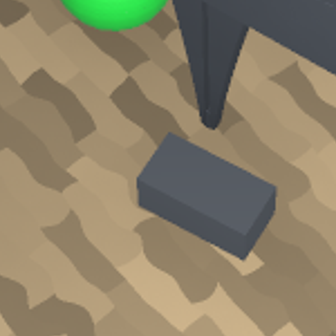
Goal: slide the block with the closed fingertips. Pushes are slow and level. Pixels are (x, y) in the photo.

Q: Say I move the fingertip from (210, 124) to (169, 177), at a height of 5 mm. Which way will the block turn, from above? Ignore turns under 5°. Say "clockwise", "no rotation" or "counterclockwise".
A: counterclockwise
